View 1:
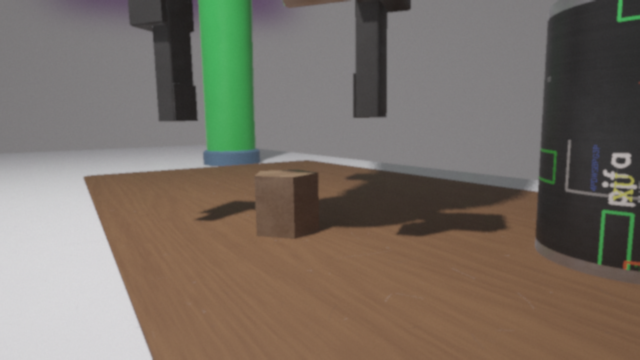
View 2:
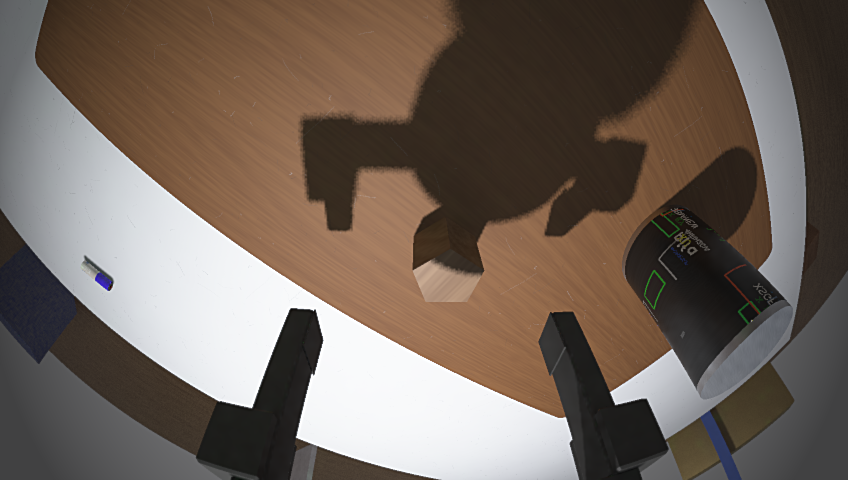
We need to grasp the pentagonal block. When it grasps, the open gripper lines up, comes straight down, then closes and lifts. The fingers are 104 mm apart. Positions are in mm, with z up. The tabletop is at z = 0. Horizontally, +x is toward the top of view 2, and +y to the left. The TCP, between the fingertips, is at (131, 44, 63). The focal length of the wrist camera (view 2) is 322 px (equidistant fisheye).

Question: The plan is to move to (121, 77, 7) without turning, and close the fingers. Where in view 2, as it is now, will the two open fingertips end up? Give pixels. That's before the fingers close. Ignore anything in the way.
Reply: (294, 268) and (461, 273)

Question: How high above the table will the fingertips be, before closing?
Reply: 7 mm

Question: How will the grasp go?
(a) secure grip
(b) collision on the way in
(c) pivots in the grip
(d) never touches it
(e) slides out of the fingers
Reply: b
